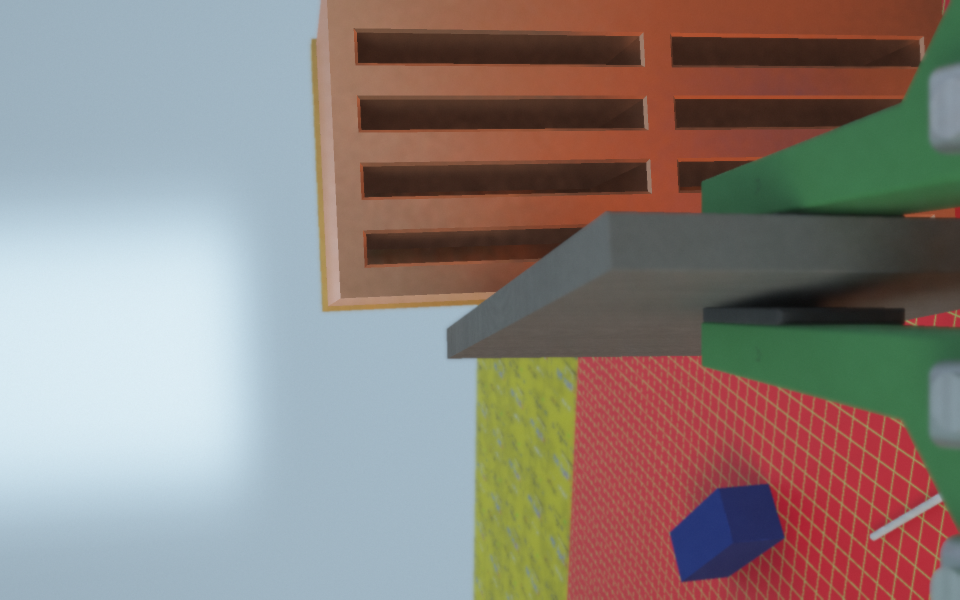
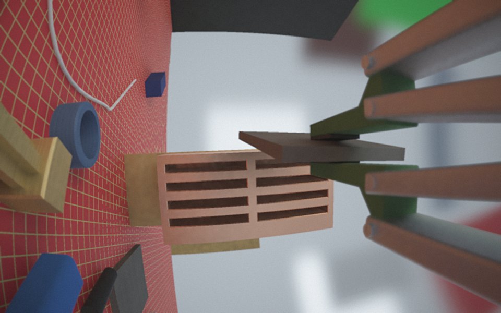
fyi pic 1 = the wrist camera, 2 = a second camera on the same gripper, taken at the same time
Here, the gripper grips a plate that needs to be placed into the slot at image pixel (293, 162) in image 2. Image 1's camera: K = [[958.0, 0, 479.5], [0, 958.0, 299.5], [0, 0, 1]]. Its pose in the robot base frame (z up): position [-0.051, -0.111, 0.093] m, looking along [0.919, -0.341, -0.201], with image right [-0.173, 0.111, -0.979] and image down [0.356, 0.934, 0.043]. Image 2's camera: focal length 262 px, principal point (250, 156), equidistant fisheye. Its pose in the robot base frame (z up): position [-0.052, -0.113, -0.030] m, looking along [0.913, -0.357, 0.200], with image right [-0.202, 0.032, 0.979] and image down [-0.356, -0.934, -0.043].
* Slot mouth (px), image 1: (513, 244)
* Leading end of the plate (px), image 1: (593, 342)
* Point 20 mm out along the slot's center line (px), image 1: (538, 234)
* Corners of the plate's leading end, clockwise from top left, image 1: (446, 328), (730, 327), (732, 355), (447, 359)
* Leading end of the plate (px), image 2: (278, 135)
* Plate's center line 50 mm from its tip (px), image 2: (305, 142)
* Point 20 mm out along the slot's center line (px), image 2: (303, 164)
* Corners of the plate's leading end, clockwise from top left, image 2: (238, 130), (315, 132), (315, 140), (238, 139)
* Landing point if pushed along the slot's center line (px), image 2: (275, 136)
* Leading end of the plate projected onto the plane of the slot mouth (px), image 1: (583, 342)
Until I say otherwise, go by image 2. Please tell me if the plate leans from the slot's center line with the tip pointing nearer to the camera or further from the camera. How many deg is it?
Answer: 0°
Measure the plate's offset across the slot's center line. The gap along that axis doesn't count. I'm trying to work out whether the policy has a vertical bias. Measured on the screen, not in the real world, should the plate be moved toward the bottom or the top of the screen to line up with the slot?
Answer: Bottom
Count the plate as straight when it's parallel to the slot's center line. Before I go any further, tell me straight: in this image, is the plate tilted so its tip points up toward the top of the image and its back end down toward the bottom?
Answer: Yes
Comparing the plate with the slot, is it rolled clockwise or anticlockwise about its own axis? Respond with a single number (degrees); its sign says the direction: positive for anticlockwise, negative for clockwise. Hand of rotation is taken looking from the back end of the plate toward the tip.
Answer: -2
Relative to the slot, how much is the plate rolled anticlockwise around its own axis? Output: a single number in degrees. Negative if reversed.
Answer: -2
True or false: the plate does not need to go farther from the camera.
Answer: False
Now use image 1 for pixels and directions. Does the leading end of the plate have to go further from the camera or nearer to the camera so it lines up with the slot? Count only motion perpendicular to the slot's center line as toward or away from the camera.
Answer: Nearer
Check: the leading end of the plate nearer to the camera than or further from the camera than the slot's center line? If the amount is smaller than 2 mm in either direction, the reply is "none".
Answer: Further
